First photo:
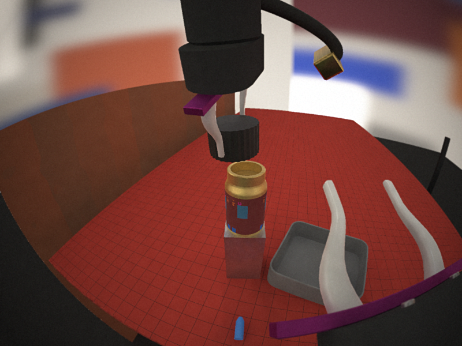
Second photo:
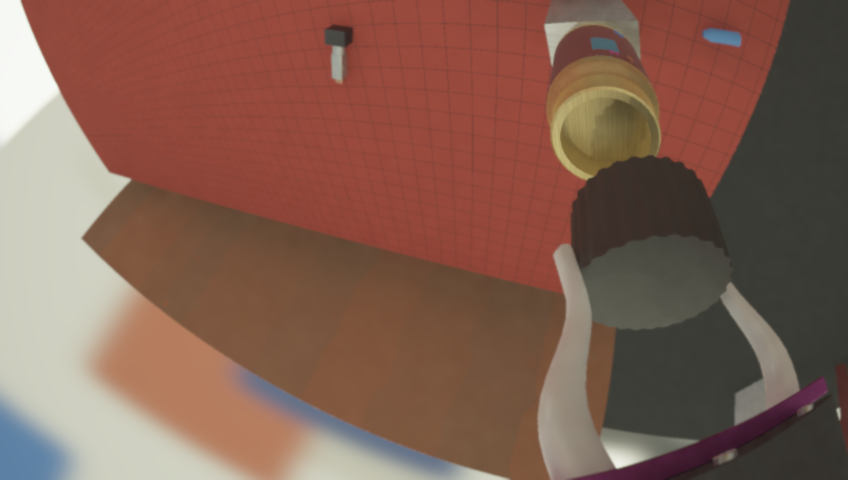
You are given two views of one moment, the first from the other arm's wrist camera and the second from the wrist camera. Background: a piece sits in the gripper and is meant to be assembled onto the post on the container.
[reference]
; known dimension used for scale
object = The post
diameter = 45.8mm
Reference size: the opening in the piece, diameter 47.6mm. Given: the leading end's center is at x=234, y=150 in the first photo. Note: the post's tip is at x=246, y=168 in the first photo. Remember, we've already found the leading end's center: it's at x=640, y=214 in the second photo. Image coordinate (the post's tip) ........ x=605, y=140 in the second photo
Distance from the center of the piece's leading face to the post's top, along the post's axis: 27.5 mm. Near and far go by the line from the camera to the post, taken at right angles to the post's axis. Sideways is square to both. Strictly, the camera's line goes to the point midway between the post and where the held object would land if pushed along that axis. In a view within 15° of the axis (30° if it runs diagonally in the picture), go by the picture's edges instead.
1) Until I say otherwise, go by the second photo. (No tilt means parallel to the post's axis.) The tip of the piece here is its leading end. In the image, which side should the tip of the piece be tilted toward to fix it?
Right
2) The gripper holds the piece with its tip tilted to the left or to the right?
The tip is tilted to the left.
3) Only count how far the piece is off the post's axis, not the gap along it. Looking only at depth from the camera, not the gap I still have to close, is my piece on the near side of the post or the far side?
It's on the far side.
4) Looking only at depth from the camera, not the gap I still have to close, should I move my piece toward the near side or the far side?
Toward the near side.
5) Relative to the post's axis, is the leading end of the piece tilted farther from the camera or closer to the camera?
closer
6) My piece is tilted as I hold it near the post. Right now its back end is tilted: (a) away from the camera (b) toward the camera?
a
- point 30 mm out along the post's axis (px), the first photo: x=246, y=144
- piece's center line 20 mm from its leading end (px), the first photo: x=233, y=132
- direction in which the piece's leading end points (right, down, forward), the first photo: [0.06, 0.82, 0.56]
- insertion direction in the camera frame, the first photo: [0.01, 0.87, 0.48]
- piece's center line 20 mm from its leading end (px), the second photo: x=648, y=260
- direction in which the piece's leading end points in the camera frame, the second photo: [0.26, -0.77, 0.59]
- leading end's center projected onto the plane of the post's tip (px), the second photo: x=634, y=168
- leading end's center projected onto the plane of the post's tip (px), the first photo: x=234, y=173
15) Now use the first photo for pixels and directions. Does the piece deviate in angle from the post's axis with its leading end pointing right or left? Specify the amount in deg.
2° right
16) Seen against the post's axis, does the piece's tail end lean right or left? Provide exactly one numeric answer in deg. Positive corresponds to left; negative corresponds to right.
2
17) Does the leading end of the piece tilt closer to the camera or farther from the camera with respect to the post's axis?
farther
